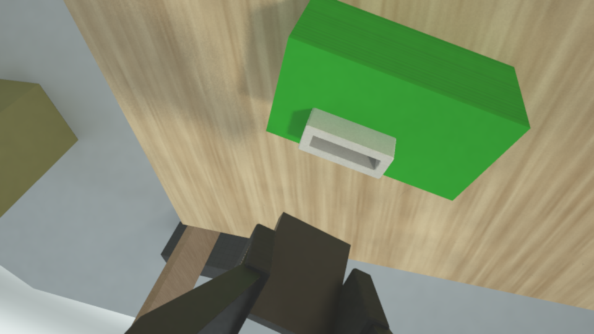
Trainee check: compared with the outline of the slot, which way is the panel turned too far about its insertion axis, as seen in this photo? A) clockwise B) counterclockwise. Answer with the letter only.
A
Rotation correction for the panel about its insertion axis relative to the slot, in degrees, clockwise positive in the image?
-8
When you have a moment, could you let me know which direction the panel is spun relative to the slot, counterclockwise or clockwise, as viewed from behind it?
Clockwise
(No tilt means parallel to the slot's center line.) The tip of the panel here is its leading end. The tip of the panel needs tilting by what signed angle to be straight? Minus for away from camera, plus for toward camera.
+2°
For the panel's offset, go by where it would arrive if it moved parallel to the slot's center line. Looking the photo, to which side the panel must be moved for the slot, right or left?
Right
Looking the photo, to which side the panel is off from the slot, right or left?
Left
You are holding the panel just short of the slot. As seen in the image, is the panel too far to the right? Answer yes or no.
No
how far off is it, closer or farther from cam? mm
farther, 9.5 mm
